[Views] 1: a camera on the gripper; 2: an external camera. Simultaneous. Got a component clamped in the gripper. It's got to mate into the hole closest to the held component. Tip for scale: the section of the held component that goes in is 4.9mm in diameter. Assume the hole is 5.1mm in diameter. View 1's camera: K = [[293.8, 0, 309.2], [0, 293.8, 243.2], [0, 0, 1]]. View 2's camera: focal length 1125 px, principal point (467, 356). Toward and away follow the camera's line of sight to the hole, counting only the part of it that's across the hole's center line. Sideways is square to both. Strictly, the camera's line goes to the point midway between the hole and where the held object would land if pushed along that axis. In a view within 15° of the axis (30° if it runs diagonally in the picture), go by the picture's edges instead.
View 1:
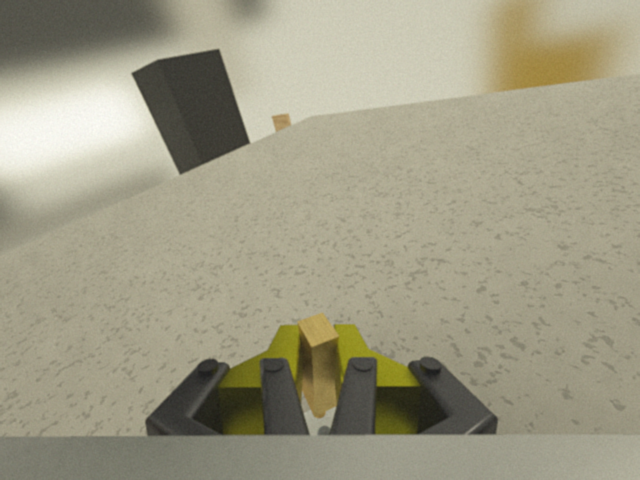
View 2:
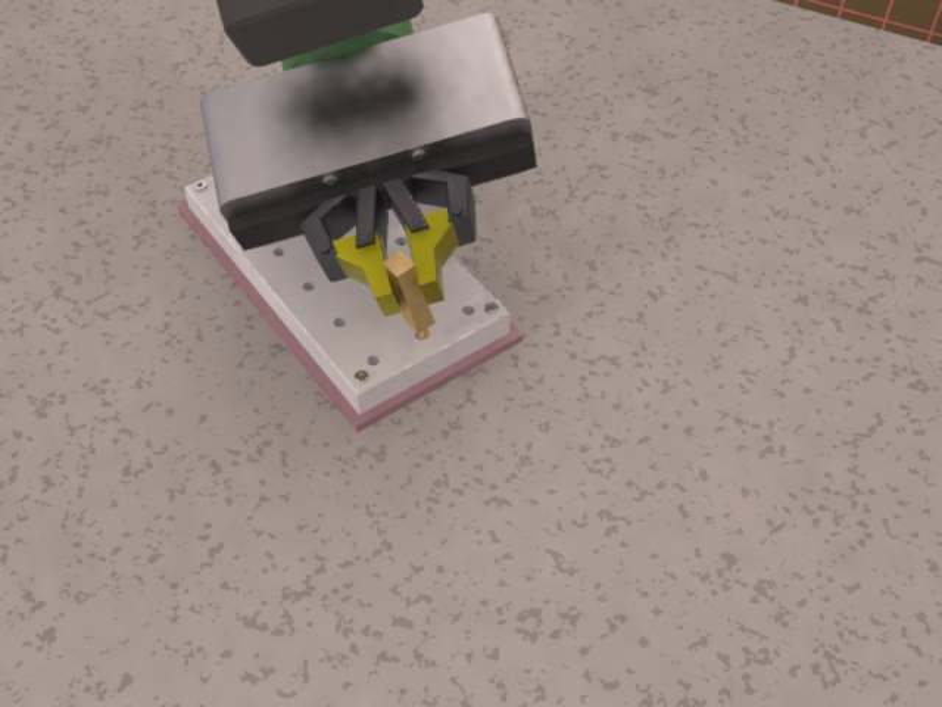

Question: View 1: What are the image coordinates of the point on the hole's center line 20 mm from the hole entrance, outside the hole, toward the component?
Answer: (310, 400)
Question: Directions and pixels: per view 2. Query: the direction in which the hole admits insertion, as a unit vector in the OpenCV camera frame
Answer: [0.00, 0.65, 0.76]
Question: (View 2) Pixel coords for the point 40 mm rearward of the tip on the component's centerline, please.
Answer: (399, 265)
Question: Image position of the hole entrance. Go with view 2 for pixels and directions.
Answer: (421, 334)
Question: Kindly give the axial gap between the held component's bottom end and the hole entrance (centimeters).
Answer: 0.5 cm
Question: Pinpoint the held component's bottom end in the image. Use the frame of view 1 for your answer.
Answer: (319, 411)
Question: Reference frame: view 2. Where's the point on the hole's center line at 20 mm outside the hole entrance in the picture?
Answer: (420, 299)
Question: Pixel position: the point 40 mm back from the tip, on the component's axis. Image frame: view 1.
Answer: (317, 330)
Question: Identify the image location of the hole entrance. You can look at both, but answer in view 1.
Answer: (324, 433)
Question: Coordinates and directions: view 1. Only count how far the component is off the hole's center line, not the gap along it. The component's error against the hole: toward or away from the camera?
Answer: Away
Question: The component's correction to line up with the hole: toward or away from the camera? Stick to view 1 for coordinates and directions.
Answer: Toward
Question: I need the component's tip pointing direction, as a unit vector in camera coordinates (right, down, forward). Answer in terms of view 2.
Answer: [0.20, 0.60, 0.78]
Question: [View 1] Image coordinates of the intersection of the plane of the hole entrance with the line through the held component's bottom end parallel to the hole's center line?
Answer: (322, 419)
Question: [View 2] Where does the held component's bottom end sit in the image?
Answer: (424, 334)
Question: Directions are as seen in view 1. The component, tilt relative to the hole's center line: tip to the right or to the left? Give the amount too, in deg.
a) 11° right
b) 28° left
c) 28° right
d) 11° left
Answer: d
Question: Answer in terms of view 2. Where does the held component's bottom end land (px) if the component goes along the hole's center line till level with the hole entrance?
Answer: (424, 343)
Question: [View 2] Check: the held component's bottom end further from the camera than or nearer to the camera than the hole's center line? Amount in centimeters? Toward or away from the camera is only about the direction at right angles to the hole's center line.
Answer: nearer, 0.4 cm
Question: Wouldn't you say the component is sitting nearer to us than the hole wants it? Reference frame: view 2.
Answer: Yes
